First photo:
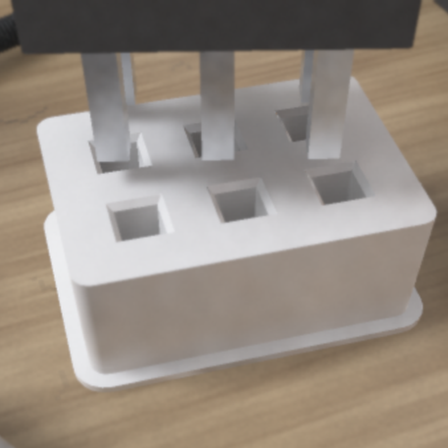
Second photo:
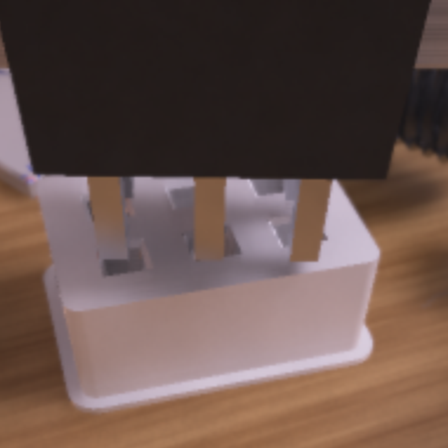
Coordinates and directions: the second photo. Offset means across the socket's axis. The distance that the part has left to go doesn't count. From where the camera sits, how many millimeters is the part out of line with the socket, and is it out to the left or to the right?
1 mm, to the right
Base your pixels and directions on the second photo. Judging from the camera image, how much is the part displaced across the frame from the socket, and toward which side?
1 mm toward the right
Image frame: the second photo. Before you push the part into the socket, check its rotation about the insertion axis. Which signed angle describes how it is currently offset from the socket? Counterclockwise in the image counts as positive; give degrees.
-15°
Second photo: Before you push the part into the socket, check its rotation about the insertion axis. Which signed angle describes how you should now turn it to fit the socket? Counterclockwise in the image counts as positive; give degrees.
+15°
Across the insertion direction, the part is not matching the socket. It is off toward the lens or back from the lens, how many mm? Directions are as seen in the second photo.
Toward the lens, 5 mm.
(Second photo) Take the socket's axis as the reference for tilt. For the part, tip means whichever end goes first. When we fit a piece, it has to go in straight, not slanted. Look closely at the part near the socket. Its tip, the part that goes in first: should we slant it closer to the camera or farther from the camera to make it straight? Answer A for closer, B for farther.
A
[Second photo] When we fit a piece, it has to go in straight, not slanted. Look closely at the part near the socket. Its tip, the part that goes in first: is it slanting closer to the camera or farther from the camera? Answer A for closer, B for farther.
B
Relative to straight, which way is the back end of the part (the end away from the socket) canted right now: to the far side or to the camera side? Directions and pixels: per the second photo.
Camera side
